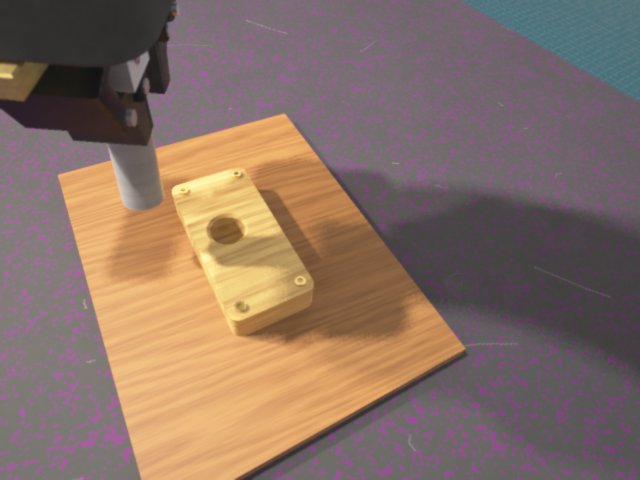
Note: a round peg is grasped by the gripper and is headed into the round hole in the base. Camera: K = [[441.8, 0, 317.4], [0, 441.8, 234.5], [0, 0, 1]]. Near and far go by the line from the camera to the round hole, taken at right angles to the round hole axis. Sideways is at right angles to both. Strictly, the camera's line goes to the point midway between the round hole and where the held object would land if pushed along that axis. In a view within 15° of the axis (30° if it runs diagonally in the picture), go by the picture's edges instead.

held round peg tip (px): (143, 198)
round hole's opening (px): (227, 228)
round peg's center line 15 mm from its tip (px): (136, 166)
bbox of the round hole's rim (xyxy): [209, 215, 245, 242]
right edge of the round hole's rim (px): (244, 224)
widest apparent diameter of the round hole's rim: 36 px
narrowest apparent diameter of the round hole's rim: 27 px
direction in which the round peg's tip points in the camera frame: [-0.07, 0.77, 0.64]
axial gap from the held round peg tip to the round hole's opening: 27.6 mm
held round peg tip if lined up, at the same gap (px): (221, 187)
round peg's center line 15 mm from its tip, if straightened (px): (134, 171)
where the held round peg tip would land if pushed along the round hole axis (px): (158, 240)

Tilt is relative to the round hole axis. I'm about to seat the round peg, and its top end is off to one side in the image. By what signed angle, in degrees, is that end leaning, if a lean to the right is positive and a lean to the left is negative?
4.0°

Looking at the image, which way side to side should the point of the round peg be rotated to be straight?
Right

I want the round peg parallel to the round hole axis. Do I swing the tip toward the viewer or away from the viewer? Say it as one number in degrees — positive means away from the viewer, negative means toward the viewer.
11.6
